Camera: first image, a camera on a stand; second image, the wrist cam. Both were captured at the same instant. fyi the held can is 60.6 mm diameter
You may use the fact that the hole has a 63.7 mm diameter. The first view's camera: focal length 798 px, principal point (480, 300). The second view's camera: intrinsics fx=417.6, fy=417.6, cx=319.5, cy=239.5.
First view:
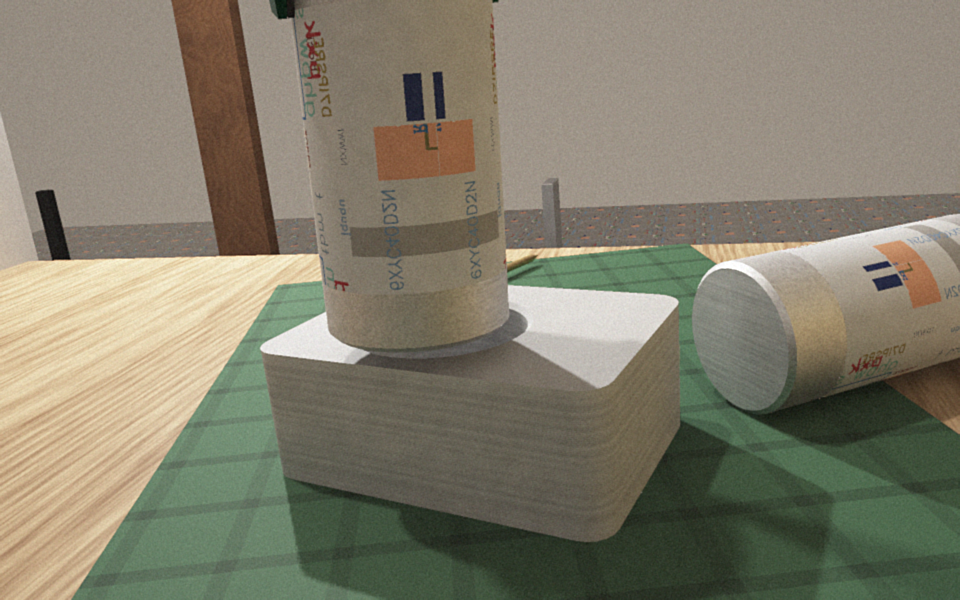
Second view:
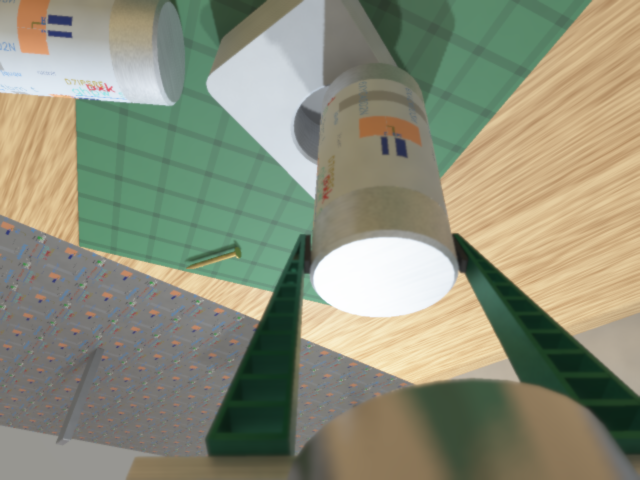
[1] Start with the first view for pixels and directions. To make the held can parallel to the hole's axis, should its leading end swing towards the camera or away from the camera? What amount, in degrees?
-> Away, 1°

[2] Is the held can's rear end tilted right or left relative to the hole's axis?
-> Right

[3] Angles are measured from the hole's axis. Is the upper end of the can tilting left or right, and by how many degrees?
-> Right, 2 degrees

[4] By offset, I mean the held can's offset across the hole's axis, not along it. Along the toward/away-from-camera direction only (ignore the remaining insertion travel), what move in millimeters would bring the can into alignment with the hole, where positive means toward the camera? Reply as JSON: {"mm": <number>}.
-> {"mm": -26}

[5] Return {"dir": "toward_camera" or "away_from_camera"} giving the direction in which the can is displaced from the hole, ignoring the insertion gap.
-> {"dir": "toward_camera"}

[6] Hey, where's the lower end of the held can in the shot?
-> (419, 323)

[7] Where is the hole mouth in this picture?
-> (442, 324)

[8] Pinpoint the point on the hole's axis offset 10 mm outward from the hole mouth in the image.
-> (439, 298)

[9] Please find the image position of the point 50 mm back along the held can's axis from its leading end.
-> (406, 174)

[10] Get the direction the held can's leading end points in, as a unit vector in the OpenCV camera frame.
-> [0.06, 0.96, 0.27]

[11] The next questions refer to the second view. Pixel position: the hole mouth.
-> (341, 130)

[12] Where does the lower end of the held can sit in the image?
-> (371, 109)

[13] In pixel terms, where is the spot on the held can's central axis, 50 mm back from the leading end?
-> (375, 163)

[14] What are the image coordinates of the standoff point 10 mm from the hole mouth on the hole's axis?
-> (342, 139)

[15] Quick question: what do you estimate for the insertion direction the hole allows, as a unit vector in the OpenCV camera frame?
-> [0.01, -0.76, 0.65]

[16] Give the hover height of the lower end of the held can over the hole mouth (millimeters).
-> 10 mm

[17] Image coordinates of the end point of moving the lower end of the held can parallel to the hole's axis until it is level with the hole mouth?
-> (370, 100)

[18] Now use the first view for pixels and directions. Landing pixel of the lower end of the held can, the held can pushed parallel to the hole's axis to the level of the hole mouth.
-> (423, 351)
